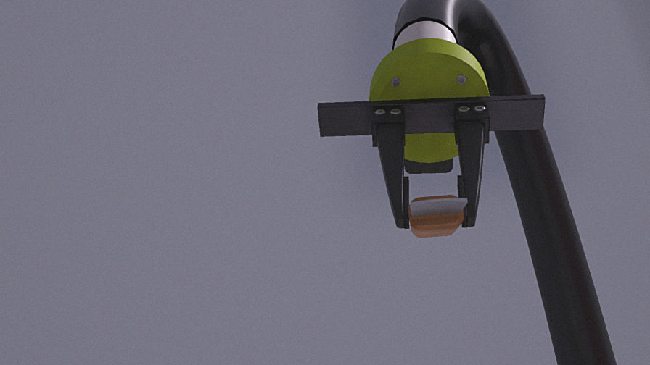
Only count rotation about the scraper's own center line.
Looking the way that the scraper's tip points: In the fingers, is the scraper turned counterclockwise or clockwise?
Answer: clockwise

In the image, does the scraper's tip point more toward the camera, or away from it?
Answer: toward

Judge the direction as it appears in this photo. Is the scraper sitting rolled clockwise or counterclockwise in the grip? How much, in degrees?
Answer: counterclockwise, 3°

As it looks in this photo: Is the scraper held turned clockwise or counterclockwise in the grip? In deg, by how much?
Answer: counterclockwise, 3°

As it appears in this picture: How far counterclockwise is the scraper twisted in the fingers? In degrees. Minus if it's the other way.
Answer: 3
